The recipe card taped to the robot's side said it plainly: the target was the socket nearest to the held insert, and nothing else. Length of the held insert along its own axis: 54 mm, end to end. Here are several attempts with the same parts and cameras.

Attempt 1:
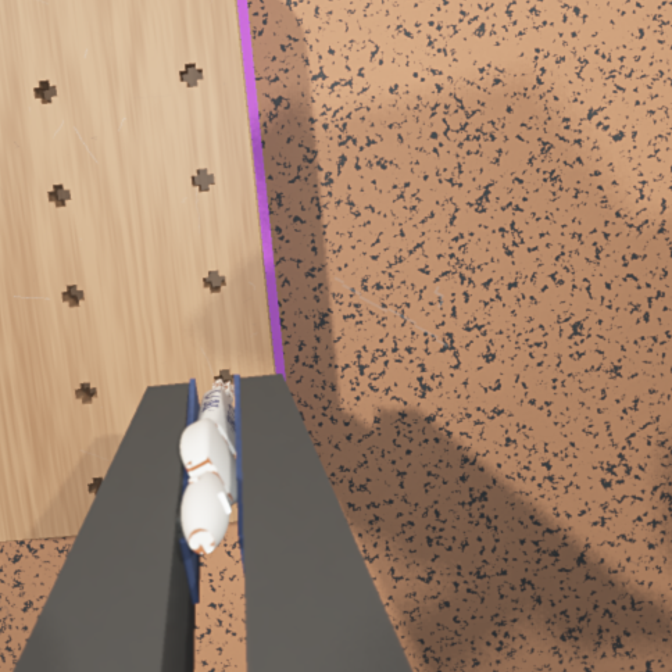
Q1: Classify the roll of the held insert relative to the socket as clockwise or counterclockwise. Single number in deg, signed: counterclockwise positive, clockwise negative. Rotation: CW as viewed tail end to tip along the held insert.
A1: 23

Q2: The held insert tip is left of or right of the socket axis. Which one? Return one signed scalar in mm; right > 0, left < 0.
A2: 0

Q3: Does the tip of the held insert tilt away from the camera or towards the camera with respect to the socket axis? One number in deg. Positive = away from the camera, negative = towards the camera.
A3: -1

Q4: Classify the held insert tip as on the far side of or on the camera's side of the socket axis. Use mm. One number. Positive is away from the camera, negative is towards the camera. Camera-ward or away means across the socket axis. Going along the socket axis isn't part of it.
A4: -2
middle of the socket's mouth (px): (225, 380)

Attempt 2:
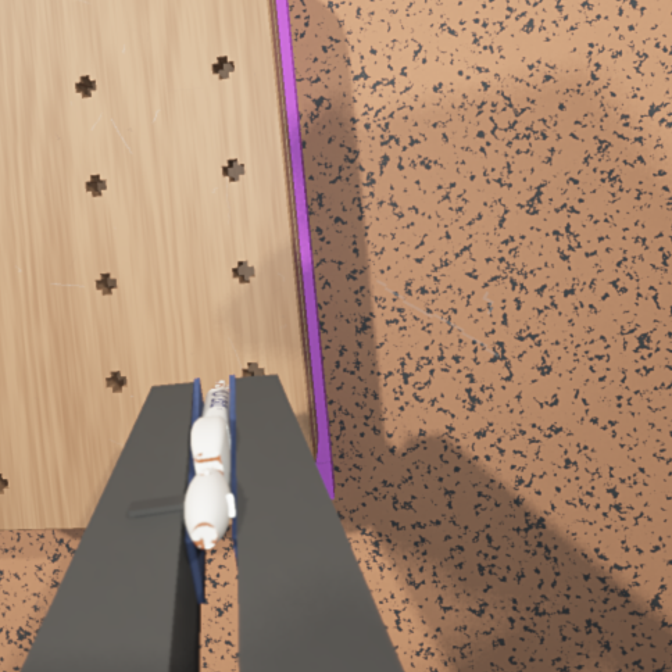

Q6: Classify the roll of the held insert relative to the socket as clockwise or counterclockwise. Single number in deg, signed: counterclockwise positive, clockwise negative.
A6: 3

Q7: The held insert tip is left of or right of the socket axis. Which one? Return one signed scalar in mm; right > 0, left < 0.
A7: -5

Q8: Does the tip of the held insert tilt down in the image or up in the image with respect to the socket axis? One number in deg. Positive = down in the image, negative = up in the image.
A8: -4

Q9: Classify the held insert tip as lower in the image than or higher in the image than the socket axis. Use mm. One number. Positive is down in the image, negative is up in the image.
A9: 1
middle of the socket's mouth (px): (253, 373)

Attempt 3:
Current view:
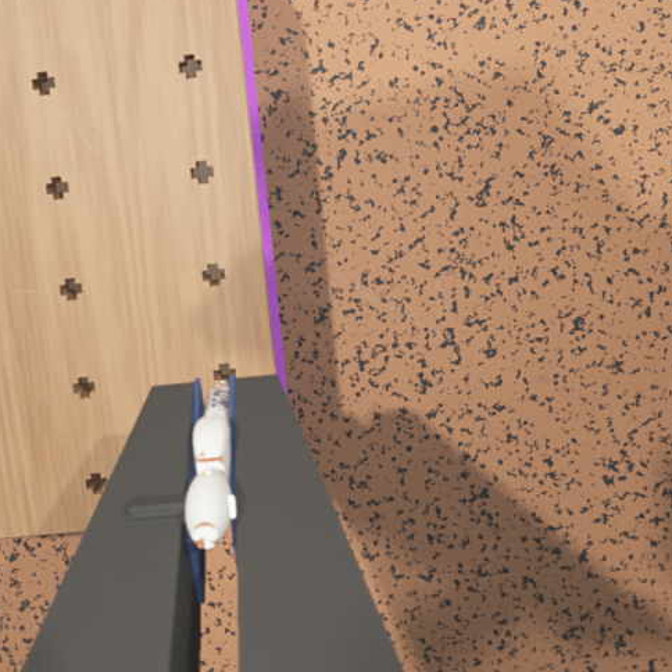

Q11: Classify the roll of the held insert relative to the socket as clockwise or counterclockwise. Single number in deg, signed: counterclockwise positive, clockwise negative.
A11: 0

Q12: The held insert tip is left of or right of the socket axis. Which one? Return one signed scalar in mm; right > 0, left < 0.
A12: 0

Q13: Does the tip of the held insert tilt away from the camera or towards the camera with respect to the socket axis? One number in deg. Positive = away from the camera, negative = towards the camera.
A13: 0

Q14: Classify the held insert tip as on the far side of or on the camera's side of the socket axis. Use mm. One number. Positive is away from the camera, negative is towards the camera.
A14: 0
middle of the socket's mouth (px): (224, 374)

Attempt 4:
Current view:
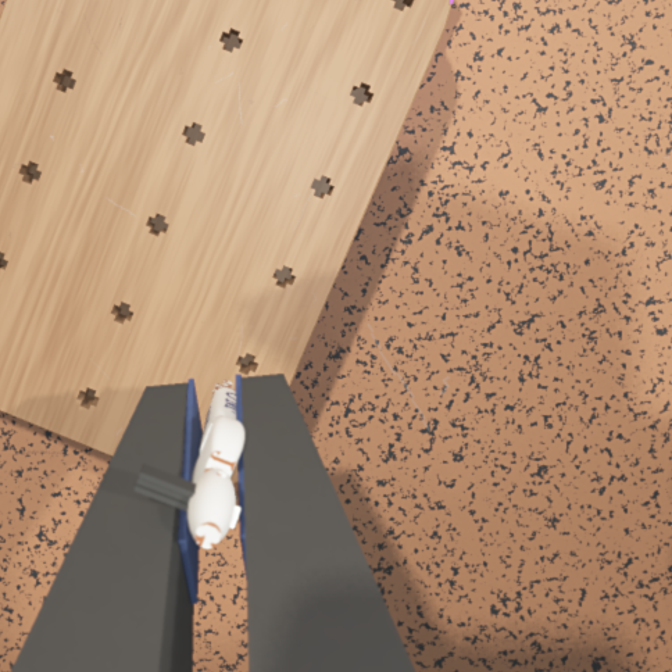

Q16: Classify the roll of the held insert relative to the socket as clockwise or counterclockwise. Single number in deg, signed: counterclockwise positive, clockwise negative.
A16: 1

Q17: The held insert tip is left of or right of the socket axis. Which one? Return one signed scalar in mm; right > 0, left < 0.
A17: -4

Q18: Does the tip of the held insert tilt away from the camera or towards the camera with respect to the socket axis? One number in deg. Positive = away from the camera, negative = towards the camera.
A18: 0

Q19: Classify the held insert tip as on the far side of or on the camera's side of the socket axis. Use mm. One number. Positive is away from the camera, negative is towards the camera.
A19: 0
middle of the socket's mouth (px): (247, 364)

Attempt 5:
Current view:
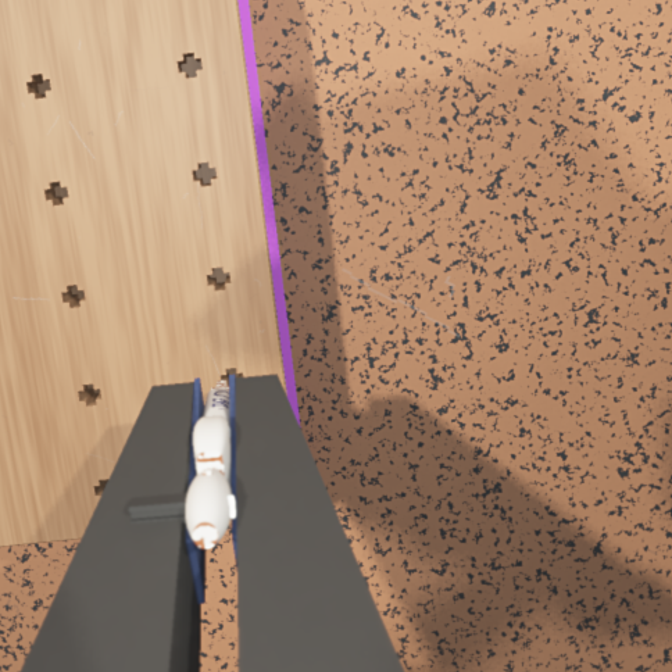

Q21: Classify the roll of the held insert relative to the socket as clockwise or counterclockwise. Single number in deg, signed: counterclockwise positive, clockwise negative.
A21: -1

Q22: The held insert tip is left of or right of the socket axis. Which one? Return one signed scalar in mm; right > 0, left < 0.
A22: -2

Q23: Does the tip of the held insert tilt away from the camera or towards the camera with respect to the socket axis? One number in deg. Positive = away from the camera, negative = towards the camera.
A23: 2

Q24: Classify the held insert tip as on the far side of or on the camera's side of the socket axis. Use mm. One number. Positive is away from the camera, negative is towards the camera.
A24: 0
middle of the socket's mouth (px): (232, 379)

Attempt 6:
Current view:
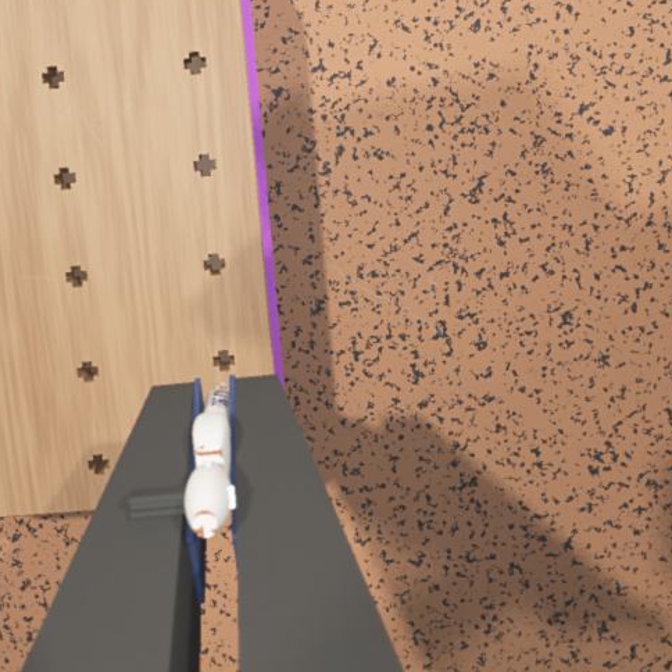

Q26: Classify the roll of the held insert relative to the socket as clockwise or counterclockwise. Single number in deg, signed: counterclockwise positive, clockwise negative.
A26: 1

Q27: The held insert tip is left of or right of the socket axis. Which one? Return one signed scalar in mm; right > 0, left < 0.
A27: 0

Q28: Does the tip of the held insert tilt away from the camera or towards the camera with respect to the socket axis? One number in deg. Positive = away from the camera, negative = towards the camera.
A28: 2

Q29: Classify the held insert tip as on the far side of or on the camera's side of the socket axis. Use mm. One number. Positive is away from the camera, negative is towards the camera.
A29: 2
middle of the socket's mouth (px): (223, 360)

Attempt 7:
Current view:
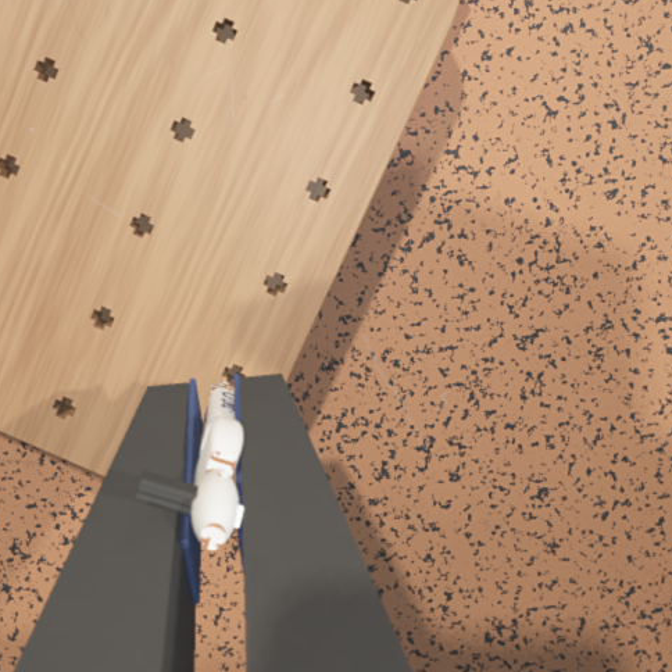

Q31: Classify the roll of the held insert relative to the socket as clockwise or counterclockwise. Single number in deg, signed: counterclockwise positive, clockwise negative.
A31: 6

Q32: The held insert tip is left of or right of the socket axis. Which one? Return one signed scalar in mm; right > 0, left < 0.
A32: -2

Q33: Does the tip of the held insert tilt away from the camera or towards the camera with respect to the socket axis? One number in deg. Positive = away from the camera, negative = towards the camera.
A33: 0
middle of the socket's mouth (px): (233, 375)

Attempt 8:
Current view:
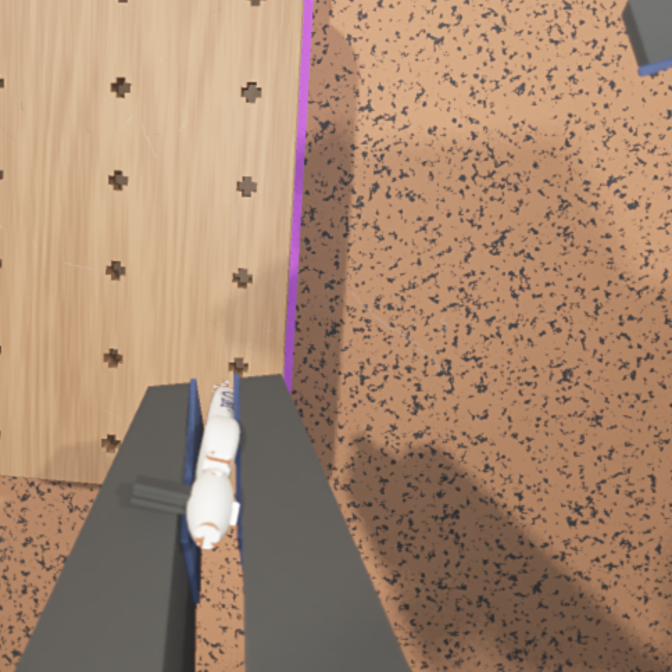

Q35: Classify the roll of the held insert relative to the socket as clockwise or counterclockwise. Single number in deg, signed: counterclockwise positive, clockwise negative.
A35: -9

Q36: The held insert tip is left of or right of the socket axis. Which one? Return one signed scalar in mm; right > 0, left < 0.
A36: -1

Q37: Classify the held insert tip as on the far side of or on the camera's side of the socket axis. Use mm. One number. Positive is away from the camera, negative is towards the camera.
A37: -4
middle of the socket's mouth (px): (238, 367)
